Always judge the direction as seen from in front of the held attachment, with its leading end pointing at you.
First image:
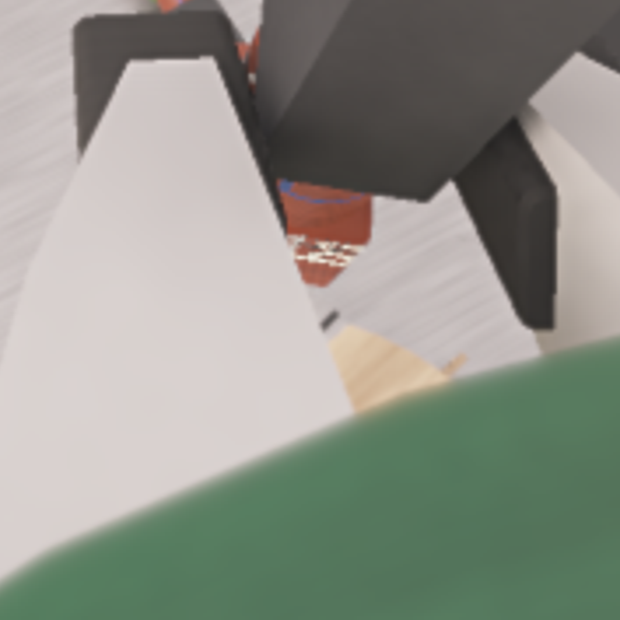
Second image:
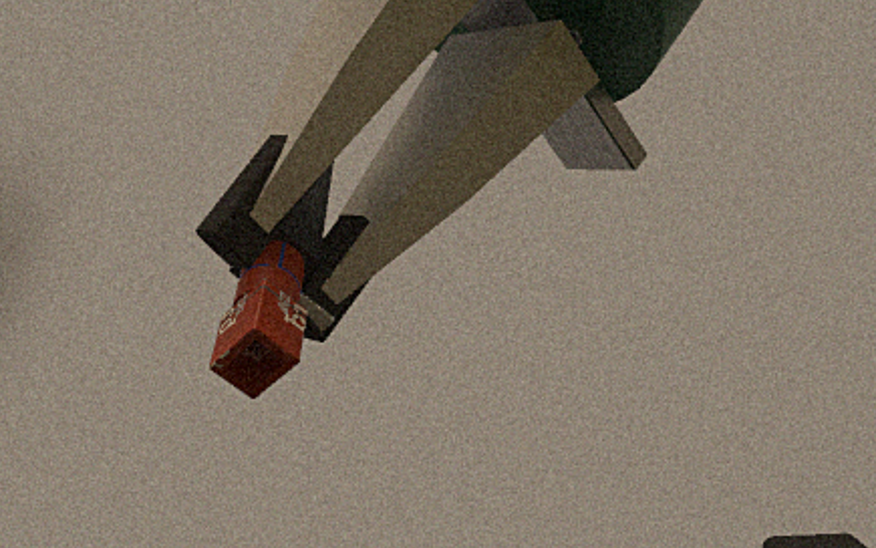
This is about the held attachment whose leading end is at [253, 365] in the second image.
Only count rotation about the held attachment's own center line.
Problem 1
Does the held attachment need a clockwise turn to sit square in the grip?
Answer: yes
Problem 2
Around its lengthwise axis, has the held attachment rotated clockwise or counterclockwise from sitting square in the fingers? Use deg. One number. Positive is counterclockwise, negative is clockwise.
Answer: 10.6
